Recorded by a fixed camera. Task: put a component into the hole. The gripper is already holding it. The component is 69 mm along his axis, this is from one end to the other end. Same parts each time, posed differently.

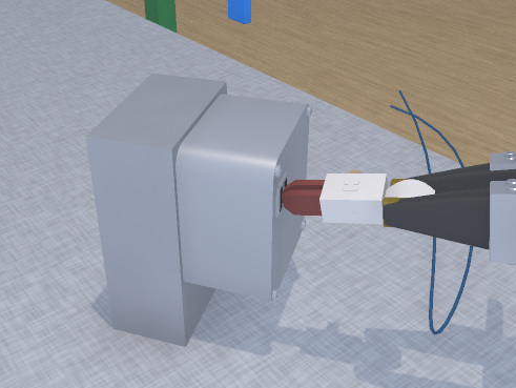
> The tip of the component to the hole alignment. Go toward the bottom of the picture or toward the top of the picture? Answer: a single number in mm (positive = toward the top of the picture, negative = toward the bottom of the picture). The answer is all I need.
1.2
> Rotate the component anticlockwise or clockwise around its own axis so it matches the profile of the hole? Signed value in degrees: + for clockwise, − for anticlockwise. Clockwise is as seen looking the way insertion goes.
7.0
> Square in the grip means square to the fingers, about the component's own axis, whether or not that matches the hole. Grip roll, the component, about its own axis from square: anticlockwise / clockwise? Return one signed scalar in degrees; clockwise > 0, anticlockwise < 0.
-20.3

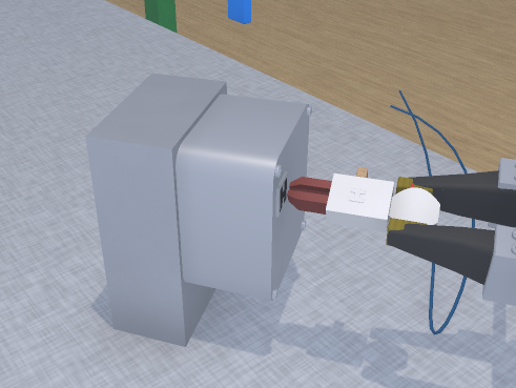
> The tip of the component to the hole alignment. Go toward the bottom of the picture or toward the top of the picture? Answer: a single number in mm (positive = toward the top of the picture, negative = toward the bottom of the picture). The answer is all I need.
-1.7
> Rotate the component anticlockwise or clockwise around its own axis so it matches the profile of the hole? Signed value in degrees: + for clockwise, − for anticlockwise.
30.2
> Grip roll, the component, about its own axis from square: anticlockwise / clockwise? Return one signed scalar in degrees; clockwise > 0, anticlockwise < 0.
-18.6

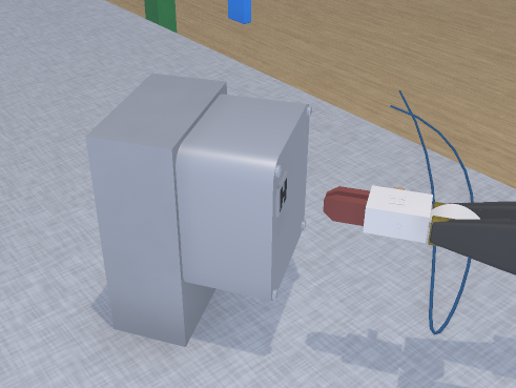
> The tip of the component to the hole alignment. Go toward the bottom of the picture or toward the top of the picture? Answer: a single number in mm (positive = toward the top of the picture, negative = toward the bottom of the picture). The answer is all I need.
0.2
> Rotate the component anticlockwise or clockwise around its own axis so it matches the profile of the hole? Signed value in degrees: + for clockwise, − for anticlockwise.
-0.5
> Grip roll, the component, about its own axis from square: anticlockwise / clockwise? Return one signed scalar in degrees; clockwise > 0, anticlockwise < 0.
-19.2

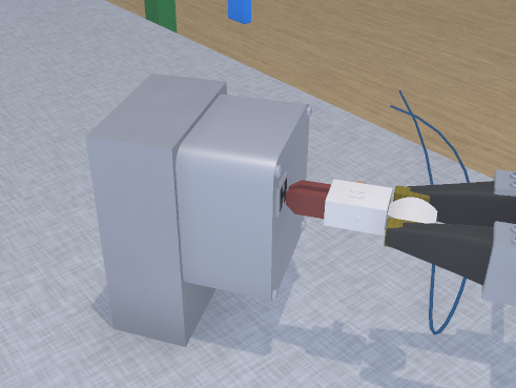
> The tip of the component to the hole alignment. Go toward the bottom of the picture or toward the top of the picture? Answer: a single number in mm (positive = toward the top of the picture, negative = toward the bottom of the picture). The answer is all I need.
0.0
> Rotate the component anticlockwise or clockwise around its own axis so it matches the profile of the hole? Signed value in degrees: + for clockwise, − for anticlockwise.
0.0
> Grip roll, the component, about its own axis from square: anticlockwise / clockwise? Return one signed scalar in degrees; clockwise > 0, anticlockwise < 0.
0.0

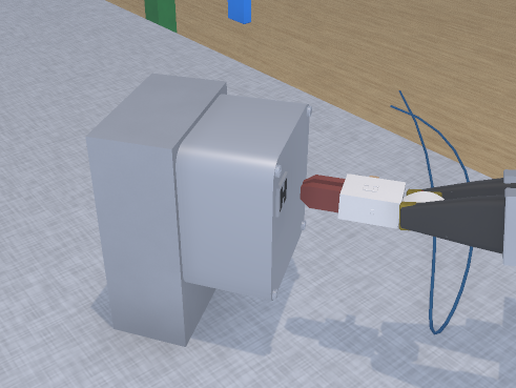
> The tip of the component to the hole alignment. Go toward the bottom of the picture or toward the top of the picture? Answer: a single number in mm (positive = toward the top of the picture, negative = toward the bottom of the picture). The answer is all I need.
-3.9
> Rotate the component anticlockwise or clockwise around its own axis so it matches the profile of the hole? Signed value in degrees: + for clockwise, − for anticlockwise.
-1.1
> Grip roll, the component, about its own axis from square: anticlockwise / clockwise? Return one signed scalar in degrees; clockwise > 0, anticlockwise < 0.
-18.0

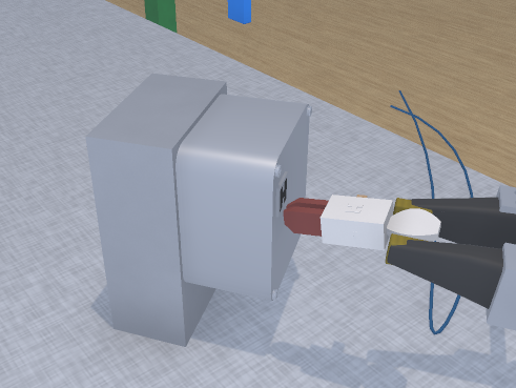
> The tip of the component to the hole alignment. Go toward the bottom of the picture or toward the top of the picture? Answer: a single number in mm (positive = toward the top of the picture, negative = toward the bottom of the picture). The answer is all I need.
9.1
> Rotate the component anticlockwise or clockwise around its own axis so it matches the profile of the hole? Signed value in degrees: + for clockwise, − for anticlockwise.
0.0
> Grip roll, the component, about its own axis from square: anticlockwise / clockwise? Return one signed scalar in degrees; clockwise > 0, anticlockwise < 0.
0.7

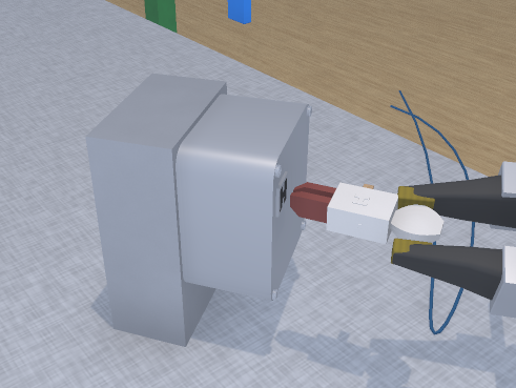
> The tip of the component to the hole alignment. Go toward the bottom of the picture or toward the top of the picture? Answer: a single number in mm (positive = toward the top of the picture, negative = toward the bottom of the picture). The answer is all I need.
0.5
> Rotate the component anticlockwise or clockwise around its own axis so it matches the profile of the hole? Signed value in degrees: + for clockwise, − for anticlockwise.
5.1
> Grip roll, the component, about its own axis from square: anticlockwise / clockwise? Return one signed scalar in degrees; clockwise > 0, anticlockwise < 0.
17.3

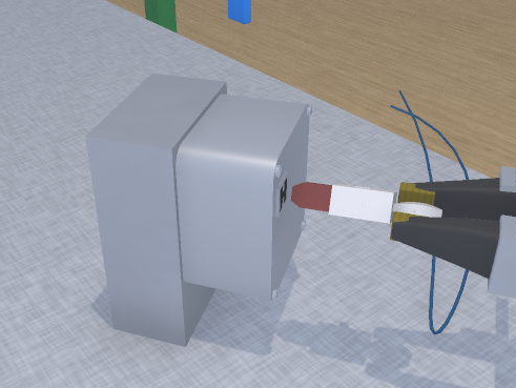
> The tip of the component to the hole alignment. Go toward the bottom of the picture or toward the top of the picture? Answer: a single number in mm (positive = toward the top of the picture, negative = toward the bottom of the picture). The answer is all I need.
-1.4
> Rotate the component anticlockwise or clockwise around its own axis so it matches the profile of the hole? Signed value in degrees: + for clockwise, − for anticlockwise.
-29.8
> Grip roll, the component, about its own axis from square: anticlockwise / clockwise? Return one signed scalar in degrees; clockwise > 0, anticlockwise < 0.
29.8
